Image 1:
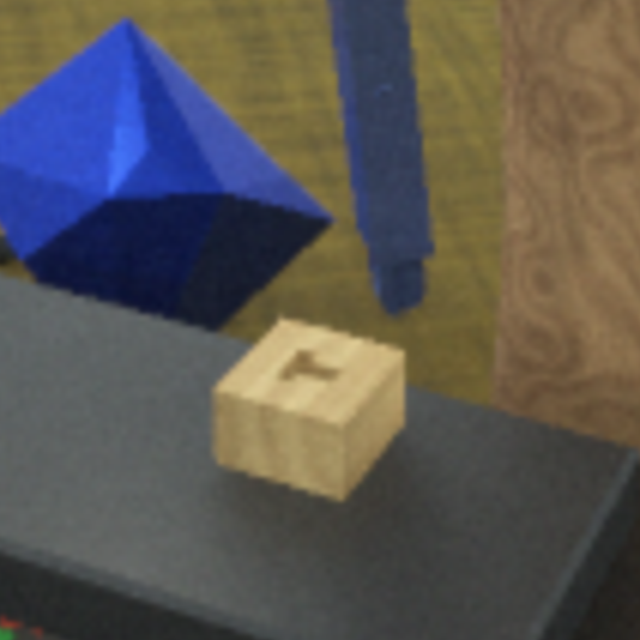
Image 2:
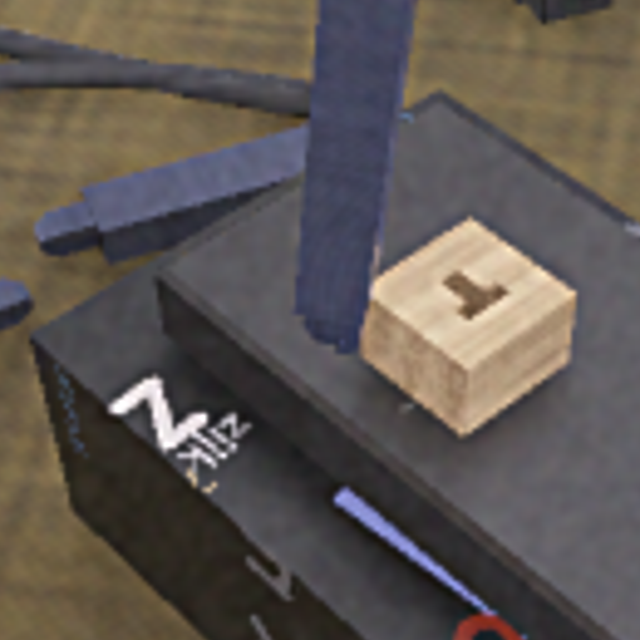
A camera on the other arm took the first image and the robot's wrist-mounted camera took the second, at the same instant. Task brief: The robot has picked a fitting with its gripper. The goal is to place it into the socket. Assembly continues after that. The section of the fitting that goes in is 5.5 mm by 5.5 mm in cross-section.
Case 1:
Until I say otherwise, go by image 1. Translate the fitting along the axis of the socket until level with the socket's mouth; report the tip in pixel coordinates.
[402, 311]

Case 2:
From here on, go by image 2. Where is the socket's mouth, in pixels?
[468, 291]

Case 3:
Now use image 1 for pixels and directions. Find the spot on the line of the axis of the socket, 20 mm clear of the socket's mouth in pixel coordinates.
[310, 204]

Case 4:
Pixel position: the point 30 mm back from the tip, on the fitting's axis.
[373, 61]

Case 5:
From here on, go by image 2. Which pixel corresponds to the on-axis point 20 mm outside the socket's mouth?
[479, 123]

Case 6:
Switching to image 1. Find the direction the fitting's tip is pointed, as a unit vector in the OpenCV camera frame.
[0.08, 0.90, 0.42]

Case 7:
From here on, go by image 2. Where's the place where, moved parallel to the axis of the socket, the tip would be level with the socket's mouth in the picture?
[332, 343]

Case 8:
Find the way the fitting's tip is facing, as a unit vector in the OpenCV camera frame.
[-0.09, 0.48, 0.87]

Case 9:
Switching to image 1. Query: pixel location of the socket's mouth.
[311, 369]

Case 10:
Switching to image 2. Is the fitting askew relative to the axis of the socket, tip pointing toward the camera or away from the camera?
Away

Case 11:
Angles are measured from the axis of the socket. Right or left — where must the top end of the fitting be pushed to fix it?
It must be pushed to the left.

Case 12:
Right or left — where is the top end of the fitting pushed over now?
It is pushed over to the right.

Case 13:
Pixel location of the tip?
[332, 340]

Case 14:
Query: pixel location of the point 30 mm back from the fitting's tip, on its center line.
[359, 95]

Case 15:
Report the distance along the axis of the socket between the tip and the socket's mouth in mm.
0 mm

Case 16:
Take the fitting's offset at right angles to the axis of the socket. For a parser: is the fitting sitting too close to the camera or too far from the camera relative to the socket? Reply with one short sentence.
It is too close to the camera.

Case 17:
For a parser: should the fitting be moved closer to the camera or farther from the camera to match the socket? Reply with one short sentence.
It should be moved farther from the camera.

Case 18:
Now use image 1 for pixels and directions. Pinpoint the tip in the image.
[402, 308]

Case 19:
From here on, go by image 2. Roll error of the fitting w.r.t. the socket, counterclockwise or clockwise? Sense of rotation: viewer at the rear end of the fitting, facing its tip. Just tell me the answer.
Counterclockwise
